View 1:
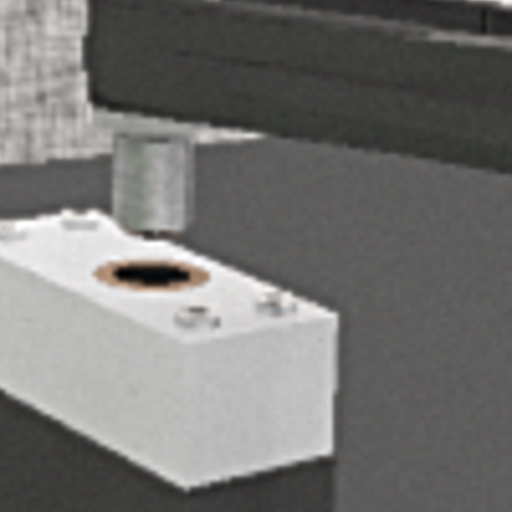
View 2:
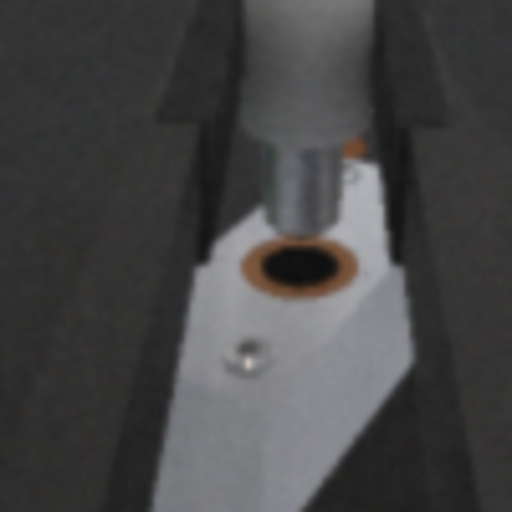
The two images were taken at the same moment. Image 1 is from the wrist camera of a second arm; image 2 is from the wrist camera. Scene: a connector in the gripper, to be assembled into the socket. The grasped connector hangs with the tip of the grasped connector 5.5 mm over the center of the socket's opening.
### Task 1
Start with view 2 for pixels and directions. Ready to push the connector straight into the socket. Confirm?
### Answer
Yes. It's lined up and straight, so guide it straight in.
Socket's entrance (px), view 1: (151, 275)
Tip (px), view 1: (151, 232)
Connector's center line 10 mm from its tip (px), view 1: (152, 153)
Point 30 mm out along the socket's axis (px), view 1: (152, 34)
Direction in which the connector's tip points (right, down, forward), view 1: [-0.06, 0.90, 0.44]
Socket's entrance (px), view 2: (300, 266)
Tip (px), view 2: (301, 225)
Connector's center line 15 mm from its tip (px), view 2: (305, 111)
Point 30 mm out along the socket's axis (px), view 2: (308, 38)
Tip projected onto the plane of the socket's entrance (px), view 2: (300, 266)
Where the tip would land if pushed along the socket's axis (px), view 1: (151, 275)
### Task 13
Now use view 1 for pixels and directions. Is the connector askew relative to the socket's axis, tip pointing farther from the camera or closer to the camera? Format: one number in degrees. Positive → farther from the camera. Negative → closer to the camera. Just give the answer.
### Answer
0
